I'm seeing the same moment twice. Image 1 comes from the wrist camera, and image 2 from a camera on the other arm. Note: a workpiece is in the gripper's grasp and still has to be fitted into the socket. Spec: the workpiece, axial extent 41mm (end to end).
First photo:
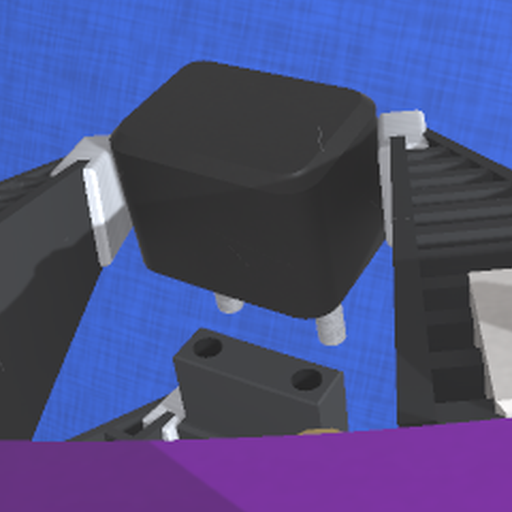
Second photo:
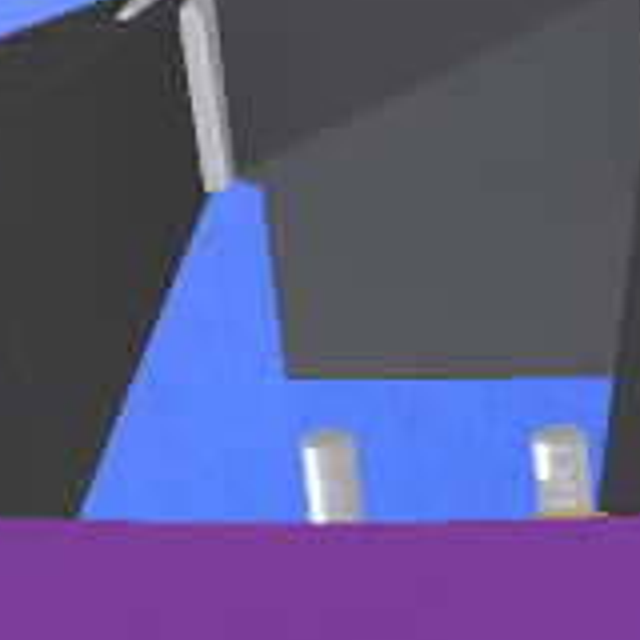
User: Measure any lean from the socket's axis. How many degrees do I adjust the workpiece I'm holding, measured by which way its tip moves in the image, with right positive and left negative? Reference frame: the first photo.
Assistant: -3°

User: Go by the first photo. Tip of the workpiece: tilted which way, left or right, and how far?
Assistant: 3° to the right

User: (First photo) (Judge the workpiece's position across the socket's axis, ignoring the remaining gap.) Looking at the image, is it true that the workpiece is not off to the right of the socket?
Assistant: No

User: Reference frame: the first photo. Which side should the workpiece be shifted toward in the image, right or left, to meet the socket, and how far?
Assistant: Left, 5 mm

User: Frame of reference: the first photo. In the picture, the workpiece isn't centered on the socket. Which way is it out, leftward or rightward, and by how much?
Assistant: Rightward, 5 mm

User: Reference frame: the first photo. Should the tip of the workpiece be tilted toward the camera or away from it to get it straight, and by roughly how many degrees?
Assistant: Toward the camera, 4°

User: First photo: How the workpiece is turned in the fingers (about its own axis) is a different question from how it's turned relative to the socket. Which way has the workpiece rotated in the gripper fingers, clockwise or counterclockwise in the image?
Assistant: Clockwise

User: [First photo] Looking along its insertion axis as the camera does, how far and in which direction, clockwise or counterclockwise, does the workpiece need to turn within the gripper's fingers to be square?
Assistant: It needs to turn 27° counterclockwise in the fingers.
